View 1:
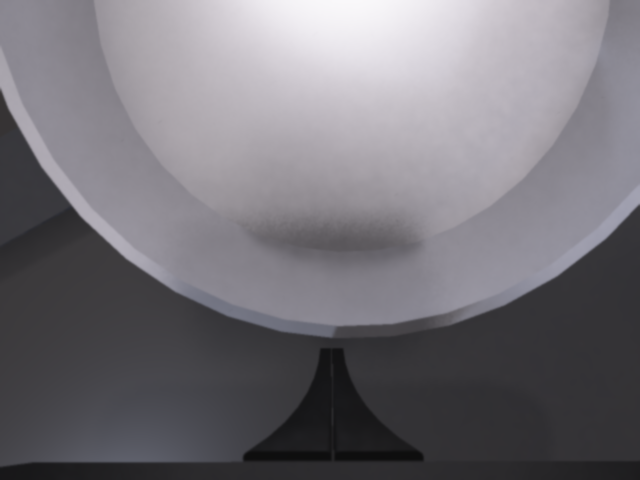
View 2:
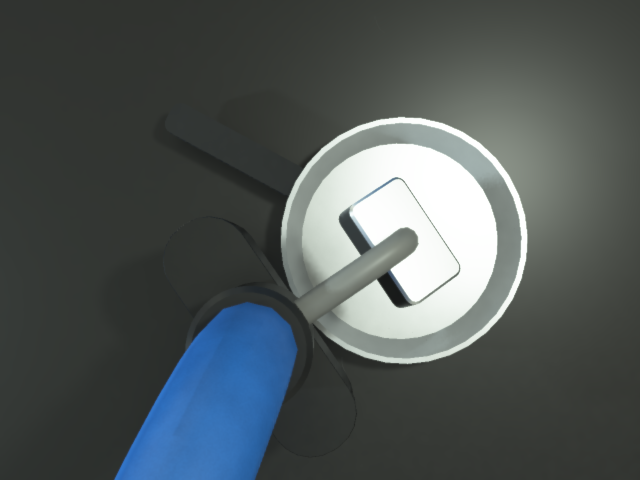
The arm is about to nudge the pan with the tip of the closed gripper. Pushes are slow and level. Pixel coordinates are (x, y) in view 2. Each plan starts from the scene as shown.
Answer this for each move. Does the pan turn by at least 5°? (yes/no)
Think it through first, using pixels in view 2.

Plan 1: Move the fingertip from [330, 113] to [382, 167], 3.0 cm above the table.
Center of mass: [391, 236]
Looking along the push, its line passes 2.6 cm left of the center of mass.
Pushing on the left turns it clockwise.
Answer: yes

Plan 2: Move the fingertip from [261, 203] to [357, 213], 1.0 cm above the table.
Center of mass: [391, 236]
Looking along the push, its line passes 1.4 cm left of the center of mass.
Pushing on the left turns it clockwise.
Answer: yes
